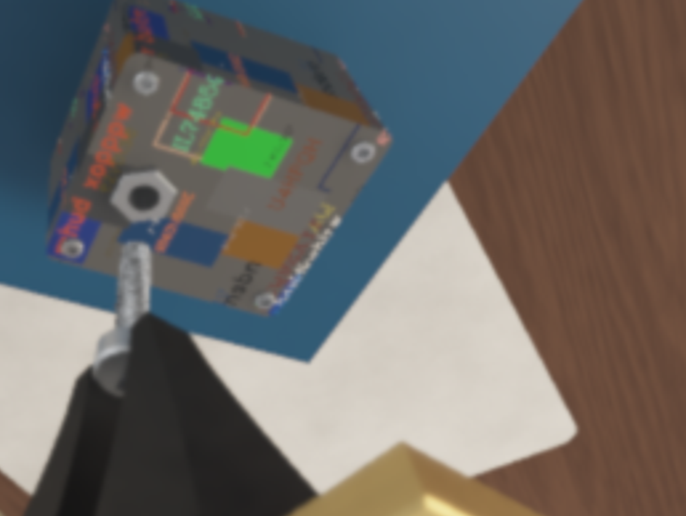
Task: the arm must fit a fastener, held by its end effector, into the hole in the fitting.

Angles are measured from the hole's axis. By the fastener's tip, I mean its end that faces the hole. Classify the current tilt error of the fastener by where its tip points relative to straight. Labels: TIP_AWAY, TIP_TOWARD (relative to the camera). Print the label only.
TIP_AWAY

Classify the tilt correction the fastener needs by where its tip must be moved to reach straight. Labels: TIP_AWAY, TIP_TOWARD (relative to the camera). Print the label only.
TIP_TOWARD

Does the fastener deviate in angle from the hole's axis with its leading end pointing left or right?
Right

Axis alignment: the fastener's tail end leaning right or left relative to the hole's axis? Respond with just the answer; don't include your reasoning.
Left

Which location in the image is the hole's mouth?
(144, 198)

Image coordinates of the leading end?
(136, 252)

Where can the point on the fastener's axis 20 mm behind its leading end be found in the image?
(131, 319)

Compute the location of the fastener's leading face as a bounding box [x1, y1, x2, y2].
[121, 241, 150, 264]

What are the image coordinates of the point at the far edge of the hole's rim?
(145, 211)

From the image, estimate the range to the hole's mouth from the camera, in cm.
17.0 cm

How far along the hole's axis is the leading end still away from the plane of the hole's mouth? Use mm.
18.5 mm

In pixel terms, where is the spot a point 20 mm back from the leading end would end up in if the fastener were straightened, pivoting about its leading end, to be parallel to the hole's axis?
(143, 325)

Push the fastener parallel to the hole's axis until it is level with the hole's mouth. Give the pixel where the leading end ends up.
(130, 198)
